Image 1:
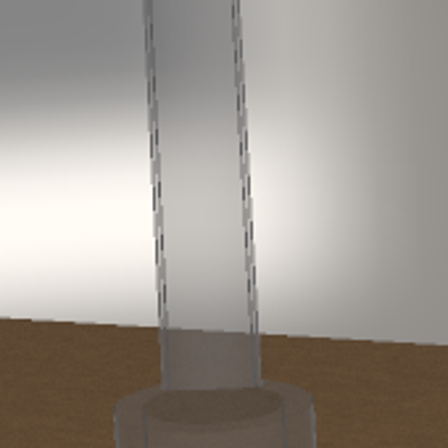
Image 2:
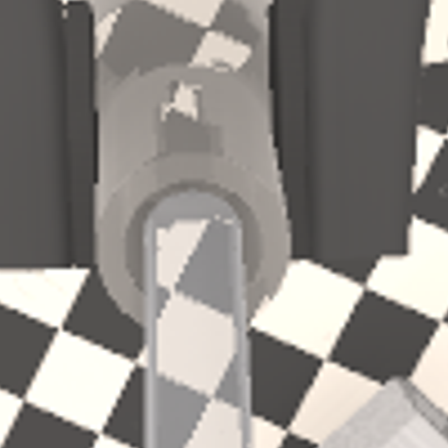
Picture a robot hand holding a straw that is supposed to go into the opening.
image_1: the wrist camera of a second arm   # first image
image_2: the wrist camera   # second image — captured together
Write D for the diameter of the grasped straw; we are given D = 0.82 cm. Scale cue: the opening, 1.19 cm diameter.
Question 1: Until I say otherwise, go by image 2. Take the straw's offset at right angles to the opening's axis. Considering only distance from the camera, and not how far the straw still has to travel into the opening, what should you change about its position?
Move it farther from the camera
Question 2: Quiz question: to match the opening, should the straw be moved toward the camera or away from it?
Away from it
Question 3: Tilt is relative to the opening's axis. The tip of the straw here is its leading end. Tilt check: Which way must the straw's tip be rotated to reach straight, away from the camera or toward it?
The tip must be rotated 13° away from the camera.
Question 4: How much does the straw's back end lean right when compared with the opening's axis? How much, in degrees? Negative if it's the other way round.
-1
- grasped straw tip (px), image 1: (212, 387)
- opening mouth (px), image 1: (212, 403)
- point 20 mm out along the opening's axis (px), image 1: (196, 166)
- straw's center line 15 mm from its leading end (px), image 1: (202, 205)
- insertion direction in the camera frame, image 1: [0.07, 0.99, 0.08]
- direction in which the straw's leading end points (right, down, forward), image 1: [0.04, 0.99, -0.15]
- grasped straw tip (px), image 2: (192, 233)
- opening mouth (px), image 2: (193, 247)
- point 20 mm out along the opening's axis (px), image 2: (199, 324)
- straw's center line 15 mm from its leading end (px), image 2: (195, 328)
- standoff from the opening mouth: 1.8 mm
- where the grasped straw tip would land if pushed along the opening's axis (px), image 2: (192, 226)
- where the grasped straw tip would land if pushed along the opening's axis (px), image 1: (213, 409)
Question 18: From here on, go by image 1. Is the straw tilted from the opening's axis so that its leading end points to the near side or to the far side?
near side
